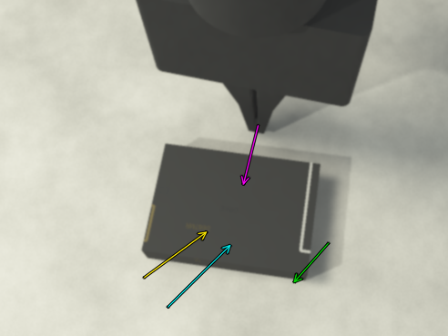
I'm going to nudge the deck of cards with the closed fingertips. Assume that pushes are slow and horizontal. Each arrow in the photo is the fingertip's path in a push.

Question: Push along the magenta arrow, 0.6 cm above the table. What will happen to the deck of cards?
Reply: It slides along with almost no turn.
